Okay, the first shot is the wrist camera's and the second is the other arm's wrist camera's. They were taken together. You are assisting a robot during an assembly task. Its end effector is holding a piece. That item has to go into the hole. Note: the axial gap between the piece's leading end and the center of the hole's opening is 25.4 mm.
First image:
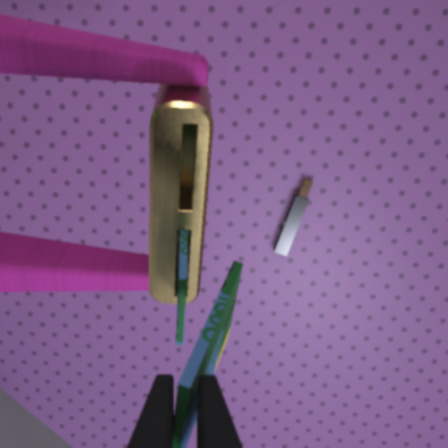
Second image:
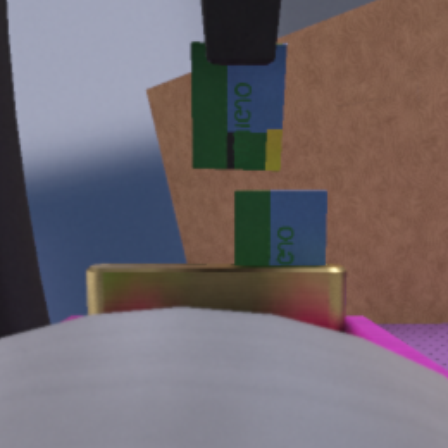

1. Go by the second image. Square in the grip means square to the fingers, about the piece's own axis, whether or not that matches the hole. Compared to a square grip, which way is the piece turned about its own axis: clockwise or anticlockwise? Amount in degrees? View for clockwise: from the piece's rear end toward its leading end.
Clockwise, 5 degrees

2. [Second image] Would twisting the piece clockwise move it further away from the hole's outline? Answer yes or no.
Yes

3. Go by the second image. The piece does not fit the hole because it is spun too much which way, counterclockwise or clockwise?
clockwise

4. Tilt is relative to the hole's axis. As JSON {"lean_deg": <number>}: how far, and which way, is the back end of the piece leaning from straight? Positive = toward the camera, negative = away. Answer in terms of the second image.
{"lean_deg": 21}

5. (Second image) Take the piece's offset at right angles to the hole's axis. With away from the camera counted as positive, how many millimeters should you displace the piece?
-10.5 mm

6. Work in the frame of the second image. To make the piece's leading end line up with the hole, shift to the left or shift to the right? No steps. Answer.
Left

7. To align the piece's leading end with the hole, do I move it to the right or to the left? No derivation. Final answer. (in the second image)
Left
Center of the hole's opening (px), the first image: (187, 169)
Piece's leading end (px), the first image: (231, 300)
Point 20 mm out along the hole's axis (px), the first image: (186, 210)
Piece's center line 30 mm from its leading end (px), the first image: (182, 418)
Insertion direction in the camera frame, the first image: [0.00, -0.47, 0.88]
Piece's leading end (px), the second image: (236, 168)
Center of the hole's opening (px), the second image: (158, 265)
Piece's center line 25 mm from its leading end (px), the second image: (238, 72)
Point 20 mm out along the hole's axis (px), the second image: (156, 187)
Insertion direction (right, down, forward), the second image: [0.00, 0.98, 0.19]
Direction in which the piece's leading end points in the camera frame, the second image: [-0.02, 0.85, 0.53]
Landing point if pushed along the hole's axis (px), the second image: (236, 261)
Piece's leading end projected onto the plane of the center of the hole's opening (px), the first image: (223, 235)

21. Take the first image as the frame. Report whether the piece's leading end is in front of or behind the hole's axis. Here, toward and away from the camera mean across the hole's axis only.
Behind
